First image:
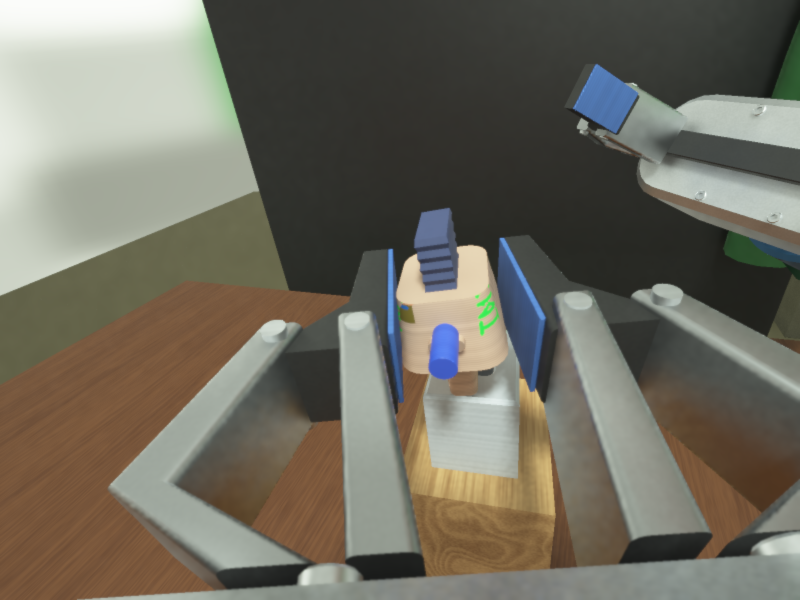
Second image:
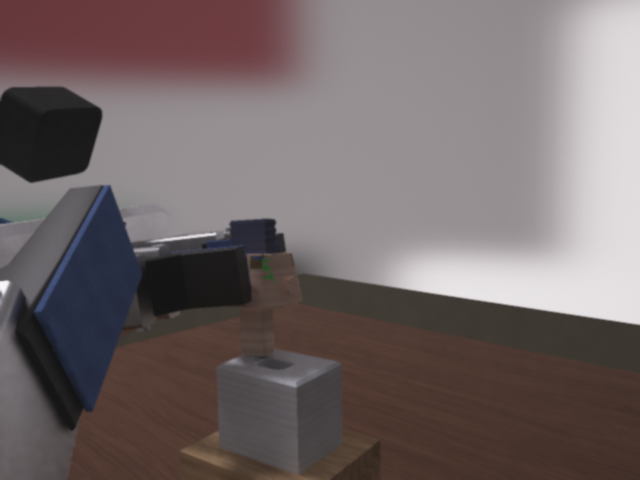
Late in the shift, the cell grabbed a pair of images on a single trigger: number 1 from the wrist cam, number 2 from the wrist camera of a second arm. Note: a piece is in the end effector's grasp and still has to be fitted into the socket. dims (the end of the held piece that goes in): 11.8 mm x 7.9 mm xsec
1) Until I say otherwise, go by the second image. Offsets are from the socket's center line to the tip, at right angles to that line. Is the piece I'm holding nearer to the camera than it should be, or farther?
It's farther than it should be.
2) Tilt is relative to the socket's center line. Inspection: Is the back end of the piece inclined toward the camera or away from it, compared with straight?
The back end is inclined 6.8° away from the camera.
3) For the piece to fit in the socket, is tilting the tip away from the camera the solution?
Yes
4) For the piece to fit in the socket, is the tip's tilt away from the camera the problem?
No
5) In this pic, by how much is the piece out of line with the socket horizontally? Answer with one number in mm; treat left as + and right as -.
+6.0 mm
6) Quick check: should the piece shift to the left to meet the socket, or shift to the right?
It should shift to the right.
